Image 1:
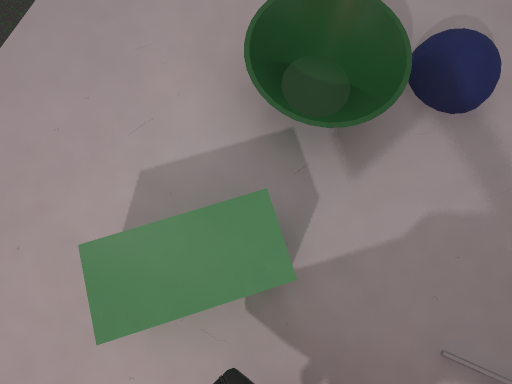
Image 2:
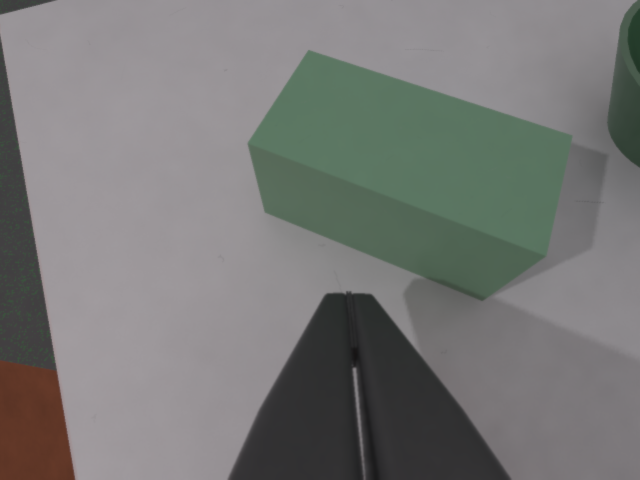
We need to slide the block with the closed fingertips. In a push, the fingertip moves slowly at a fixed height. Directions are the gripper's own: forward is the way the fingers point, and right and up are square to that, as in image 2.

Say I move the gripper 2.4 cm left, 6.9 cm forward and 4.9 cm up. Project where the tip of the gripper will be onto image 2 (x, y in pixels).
[286, 97]

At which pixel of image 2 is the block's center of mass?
[398, 179]

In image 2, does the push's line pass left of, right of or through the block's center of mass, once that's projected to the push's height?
Left of it

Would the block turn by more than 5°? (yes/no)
yes

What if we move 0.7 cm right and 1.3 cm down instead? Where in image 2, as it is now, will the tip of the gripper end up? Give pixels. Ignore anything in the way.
[365, 330]
